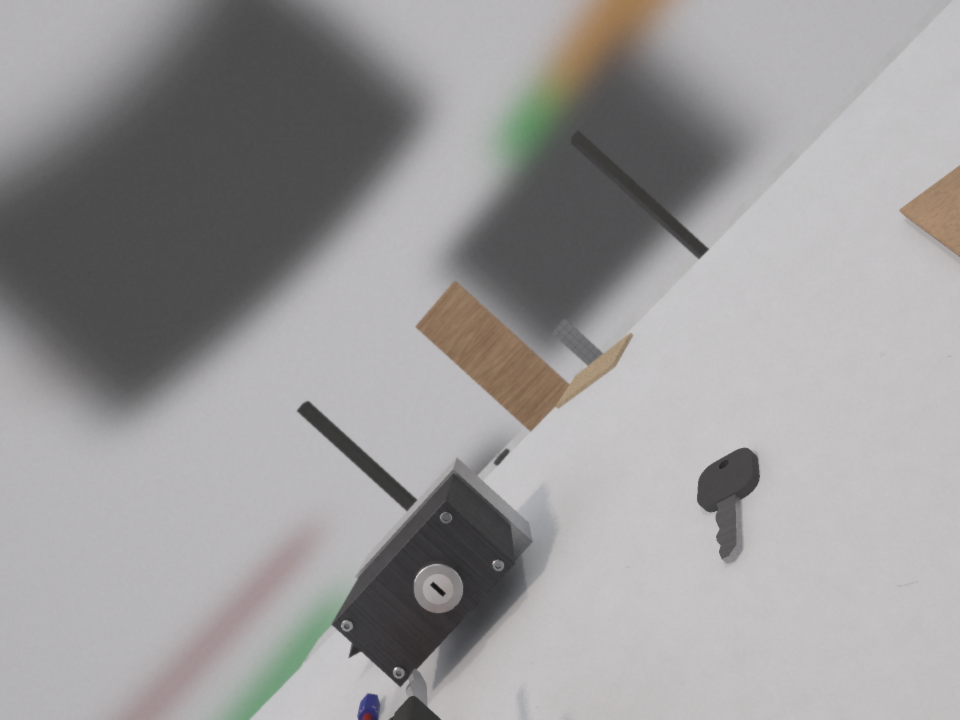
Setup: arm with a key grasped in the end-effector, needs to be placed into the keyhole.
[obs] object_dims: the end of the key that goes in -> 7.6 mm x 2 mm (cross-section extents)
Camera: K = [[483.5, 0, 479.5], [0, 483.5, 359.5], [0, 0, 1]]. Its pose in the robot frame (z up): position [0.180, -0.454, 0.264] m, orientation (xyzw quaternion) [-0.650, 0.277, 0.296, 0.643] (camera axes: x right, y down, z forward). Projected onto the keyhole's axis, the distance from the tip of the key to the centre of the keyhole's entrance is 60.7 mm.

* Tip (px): (415, 672)
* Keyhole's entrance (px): (438, 589)
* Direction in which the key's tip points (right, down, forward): [-0.14, -0.05, 0.99]
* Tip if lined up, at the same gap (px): (417, 683)
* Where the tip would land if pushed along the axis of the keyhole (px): (436, 581)
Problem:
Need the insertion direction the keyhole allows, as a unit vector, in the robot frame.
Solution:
[0.00, 1.00, 0.00]
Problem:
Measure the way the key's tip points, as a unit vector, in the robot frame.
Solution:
[-0.09, 0.99, 0.14]
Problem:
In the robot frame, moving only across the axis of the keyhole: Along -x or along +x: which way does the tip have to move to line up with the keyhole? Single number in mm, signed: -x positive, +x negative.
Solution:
2.1
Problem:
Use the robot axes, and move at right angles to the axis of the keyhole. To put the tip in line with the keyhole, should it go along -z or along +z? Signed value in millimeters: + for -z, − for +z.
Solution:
2.8
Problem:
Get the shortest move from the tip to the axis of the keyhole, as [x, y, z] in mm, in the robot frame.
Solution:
[-2.1, 0.0, -2.8]
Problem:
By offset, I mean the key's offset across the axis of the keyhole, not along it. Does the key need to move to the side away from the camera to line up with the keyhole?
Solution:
Yes
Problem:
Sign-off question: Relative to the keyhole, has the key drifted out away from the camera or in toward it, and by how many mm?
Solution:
In toward the camera, 3.2 mm
